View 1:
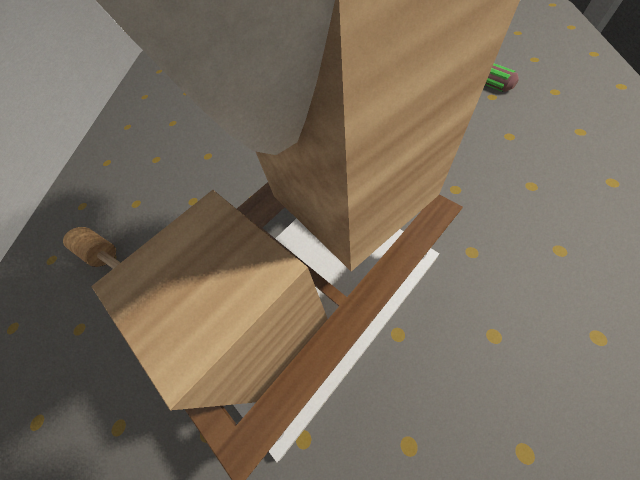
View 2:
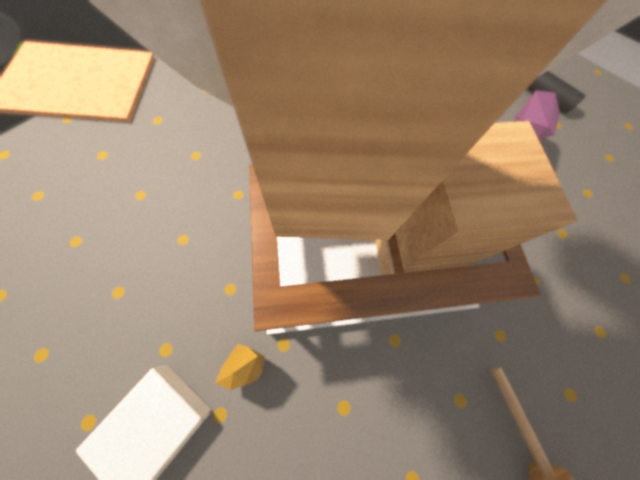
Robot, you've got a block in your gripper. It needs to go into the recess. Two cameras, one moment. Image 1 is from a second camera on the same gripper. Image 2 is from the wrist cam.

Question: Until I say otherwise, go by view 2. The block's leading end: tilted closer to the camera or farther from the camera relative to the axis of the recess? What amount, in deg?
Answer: 0°
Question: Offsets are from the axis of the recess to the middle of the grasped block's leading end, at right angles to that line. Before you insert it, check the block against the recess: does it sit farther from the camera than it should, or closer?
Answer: Farther
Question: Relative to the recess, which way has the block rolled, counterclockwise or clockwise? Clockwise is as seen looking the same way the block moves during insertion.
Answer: clockwise
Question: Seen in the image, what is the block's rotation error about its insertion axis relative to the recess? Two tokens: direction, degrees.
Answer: clockwise 7
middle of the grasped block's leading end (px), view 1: (353, 196)
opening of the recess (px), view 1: (339, 218)
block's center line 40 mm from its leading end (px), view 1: (350, 68)
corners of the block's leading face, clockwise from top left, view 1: (274, 197), (354, 139), (438, 195), (351, 272)
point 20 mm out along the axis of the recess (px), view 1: (336, 183)
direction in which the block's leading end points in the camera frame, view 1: [0.12, 0.49, 0.87]
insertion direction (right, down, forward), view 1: [0.12, 0.49, 0.87]
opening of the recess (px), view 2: (331, 226)
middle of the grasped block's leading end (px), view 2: (331, 189)
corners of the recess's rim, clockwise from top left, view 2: (273, 183), (373, 176), (395, 273), (280, 286)
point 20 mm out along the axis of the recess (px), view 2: (336, 203)
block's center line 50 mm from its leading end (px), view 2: (360, 35)
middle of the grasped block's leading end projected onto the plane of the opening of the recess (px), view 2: (327, 211)
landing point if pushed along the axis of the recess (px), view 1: (353, 225)
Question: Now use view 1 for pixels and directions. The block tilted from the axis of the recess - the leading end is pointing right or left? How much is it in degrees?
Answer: 0°
